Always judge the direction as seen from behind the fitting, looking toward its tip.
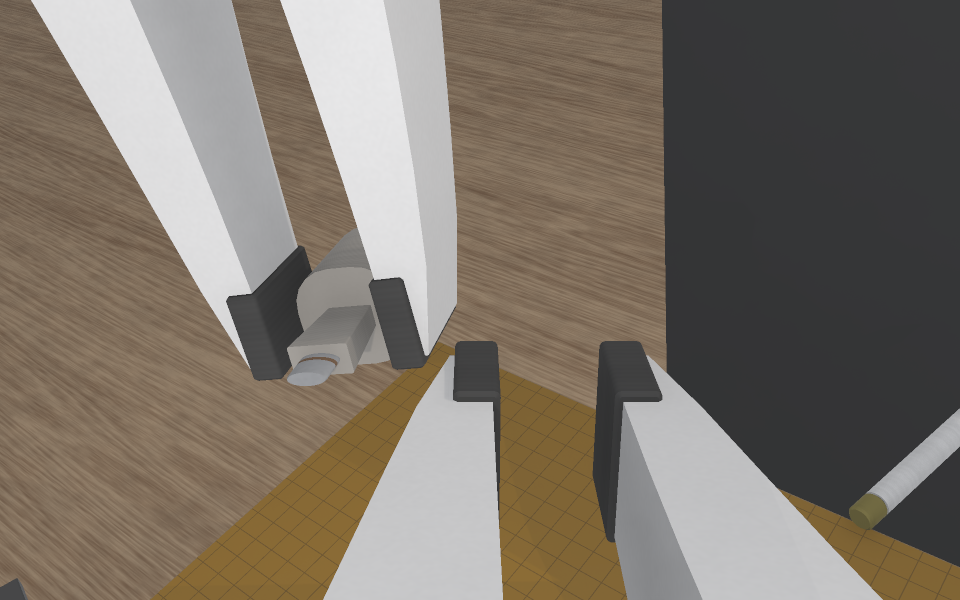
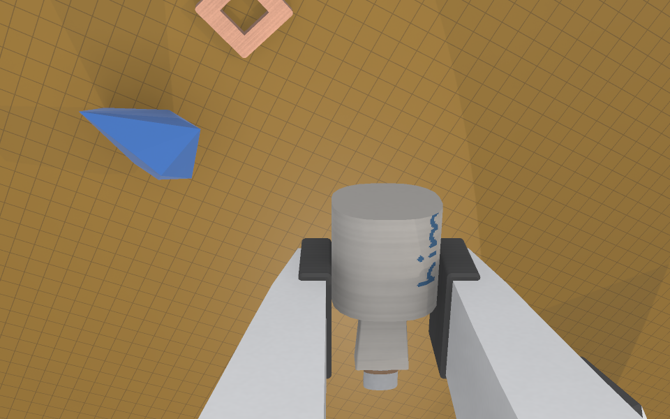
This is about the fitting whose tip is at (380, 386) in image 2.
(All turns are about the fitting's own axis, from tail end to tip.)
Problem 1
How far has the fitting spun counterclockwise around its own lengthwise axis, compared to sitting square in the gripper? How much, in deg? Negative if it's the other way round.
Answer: 1
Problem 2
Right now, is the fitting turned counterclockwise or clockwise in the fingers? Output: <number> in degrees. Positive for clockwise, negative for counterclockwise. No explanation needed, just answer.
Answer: -1
